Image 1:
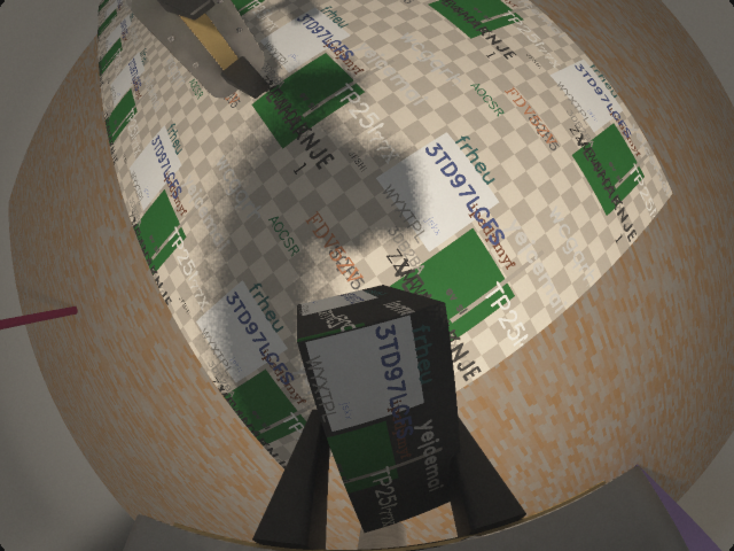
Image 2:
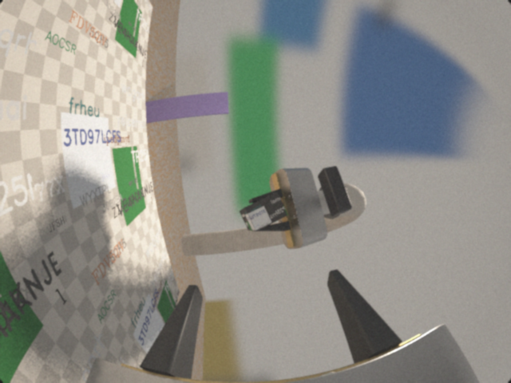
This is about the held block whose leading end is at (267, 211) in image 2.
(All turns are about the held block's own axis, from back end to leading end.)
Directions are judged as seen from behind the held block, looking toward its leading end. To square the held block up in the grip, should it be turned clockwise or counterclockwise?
counterclockwise
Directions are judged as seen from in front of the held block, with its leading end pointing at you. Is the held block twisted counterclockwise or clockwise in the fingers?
counterclockwise
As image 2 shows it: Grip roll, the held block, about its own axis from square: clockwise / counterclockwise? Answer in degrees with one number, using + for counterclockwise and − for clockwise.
14
